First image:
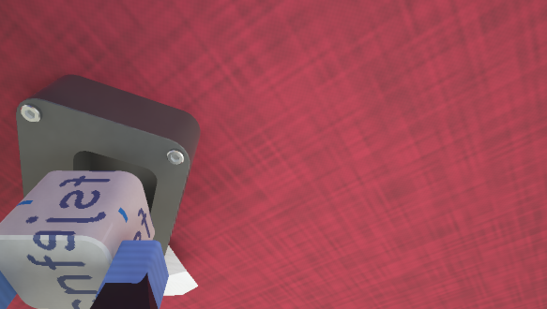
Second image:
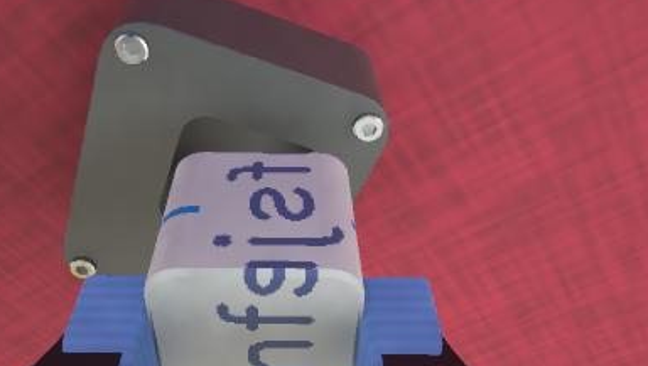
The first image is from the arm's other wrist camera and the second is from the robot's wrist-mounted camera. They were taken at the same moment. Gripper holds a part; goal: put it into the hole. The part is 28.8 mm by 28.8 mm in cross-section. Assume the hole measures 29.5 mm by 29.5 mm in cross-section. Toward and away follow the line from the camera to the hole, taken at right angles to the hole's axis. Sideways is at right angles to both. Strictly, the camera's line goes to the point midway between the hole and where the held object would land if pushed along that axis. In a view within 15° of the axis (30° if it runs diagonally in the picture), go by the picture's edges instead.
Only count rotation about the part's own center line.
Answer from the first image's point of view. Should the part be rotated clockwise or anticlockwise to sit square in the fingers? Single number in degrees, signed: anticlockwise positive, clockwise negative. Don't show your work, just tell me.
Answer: 0

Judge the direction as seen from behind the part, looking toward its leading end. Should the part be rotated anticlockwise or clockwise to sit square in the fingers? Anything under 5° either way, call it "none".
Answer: none

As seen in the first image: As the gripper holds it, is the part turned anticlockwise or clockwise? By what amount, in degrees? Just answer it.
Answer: 0°
